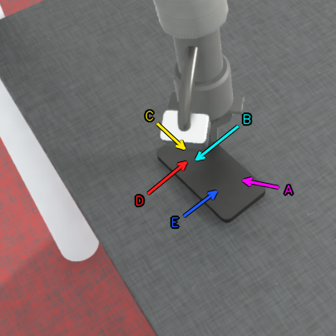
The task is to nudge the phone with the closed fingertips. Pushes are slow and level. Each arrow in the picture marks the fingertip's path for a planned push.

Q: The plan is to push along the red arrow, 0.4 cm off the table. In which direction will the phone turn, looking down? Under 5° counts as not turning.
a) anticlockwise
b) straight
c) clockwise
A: c
